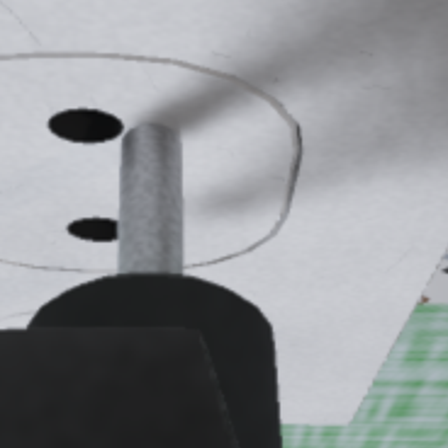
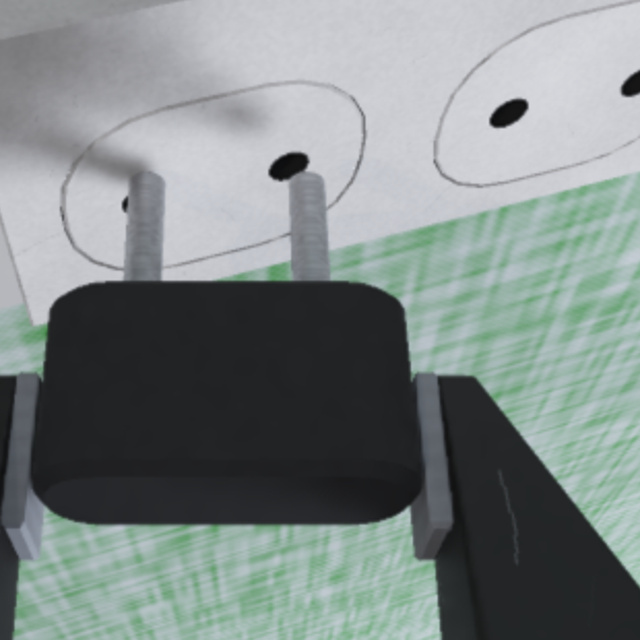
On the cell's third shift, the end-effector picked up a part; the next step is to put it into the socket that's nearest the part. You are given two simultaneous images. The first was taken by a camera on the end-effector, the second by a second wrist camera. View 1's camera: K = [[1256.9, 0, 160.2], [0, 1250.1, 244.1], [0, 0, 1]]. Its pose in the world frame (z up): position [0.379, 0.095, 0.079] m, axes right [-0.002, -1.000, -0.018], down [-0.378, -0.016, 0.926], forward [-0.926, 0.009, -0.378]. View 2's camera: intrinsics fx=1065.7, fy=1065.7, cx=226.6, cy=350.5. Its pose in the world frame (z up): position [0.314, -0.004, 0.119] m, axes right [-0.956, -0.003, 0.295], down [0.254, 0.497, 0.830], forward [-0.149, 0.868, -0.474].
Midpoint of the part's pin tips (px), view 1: (152, 225)
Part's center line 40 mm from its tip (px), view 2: (227, 490)
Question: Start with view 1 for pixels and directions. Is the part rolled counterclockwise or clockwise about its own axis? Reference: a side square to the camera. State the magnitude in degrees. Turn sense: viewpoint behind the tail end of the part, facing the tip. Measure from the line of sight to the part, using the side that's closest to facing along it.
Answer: Counterclockwise, 1 degree
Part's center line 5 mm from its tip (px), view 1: (151, 276)
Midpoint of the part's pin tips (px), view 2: (227, 180)
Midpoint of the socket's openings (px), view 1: (92, 182)
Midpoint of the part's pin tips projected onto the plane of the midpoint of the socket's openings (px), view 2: (218, 158)
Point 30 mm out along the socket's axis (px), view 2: (294, 387)
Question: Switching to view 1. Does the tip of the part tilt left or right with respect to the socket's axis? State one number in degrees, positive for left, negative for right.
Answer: 0
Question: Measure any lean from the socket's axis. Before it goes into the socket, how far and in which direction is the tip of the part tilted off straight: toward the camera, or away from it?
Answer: 17° away from the camera
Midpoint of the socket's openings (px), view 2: (216, 184)
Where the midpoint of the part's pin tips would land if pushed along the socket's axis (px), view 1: (153, 185)
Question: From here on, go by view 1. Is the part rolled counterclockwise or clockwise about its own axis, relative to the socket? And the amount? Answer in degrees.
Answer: 0 degrees
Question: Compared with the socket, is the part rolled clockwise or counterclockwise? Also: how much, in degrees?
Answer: 0 degrees
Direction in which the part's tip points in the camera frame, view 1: [0.00, -0.77, 0.63]
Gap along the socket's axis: 3 mm
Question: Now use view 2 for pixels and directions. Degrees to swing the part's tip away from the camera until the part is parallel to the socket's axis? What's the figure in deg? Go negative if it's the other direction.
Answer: -5
